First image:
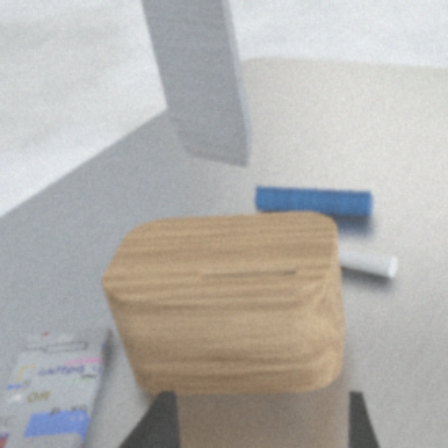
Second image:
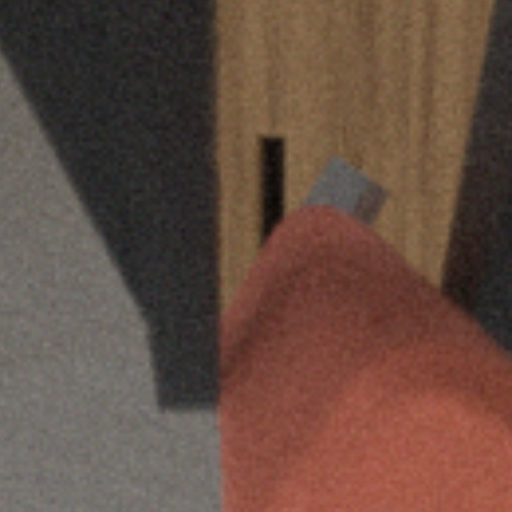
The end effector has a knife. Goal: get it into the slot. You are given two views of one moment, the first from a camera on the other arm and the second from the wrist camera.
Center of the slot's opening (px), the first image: [247, 272]
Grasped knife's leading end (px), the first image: [217, 160]
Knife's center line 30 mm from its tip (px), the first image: [189, 30]
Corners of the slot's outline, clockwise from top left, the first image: [202, 270], [294, 267], [292, 273], [200, 277]
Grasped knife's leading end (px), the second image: [281, 247]
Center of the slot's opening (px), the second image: [273, 234]
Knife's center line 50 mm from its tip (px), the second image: [304, 300]
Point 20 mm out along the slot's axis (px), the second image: [277, 251]
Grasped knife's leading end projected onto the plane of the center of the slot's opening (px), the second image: [273, 218]
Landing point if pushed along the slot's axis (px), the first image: [239, 272]
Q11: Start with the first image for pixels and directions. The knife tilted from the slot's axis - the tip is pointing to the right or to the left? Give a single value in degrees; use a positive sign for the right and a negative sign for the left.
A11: 1
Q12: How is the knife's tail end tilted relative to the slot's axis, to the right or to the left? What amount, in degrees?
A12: Left, 1 degree
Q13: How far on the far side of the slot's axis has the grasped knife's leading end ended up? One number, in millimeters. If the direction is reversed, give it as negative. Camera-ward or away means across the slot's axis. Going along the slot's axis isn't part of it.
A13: 0.5
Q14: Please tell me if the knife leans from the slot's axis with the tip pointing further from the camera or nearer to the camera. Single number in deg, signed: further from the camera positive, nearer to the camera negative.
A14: -1
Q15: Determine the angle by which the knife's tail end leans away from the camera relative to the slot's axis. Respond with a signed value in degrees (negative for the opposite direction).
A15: 1
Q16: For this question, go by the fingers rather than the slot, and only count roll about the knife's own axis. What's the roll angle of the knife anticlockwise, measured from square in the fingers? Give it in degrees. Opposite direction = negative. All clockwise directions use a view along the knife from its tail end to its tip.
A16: -31
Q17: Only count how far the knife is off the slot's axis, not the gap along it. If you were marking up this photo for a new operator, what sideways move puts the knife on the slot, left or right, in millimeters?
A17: Right, 2.0 mm
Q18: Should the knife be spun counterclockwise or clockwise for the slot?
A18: Counterclockwise
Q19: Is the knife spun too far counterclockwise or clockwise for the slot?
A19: Clockwise
